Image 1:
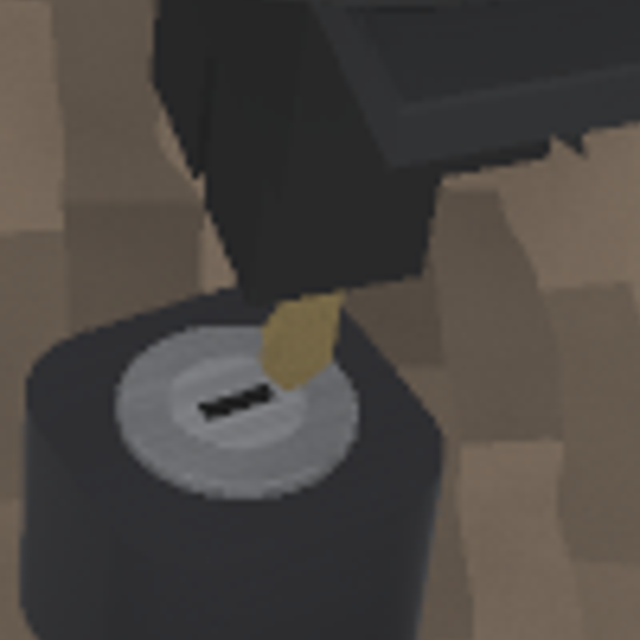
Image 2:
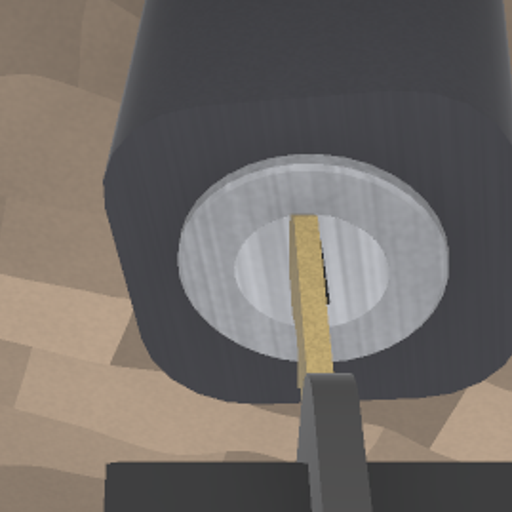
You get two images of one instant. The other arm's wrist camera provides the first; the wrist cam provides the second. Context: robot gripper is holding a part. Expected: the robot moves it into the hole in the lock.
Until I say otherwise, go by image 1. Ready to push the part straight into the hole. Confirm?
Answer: Not yet. Tilt the part's rear end 5.8° further from the camera, pivoting on its tip. Roll it 10.1° anticlockwise, as seen from its rear end. Move the part 4.7 mm to the left and 3.2 mm nearer to the camera. Then push it straight in.
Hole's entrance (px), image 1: [237, 402]
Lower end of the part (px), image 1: [290, 381]
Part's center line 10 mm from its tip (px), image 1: [301, 308]
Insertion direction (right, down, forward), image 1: [-0.01, 0.65, 0.76]
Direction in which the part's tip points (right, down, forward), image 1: [-0.03, 0.57, 0.82]
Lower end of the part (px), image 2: [301, 223]
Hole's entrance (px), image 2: [311, 272]
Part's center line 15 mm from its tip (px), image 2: [313, 360]
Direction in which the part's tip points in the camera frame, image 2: [0.00, -0.70, 0.71]
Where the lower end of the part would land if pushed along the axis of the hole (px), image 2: [301, 221]
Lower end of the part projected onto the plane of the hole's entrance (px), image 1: [289, 383]
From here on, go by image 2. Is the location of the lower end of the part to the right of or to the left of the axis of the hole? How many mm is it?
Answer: 1.1 mm left
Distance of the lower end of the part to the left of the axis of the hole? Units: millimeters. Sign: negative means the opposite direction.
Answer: 1.1
